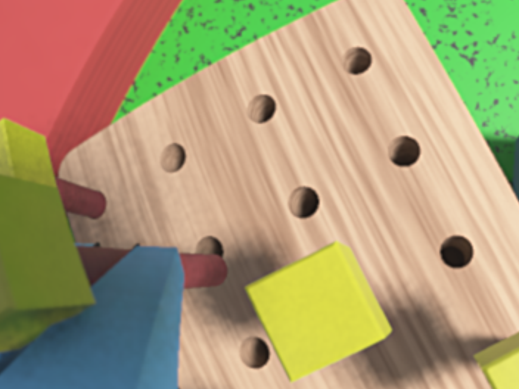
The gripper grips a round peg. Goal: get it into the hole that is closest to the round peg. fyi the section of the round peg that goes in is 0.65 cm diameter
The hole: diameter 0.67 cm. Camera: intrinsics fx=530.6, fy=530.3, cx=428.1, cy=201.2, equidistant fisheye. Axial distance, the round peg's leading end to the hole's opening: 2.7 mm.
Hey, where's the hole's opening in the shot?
(209, 252)
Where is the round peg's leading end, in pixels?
(214, 270)
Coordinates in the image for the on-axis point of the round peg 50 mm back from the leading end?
(49, 270)
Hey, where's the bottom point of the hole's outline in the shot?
(207, 268)
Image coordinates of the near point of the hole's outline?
(223, 254)
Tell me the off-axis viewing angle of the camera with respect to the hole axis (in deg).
24°
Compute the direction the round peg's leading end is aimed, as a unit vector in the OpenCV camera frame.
[0.02, 0.12, 0.99]
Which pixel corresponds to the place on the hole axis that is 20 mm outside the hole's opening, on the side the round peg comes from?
(164, 243)
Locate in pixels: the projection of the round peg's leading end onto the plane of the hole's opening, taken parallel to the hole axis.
(219, 271)
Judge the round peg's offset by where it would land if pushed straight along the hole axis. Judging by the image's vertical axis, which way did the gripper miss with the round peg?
Down
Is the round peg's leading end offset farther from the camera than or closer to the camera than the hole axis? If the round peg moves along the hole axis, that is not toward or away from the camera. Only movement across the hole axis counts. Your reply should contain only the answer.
closer
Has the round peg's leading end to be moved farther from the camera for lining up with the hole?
yes
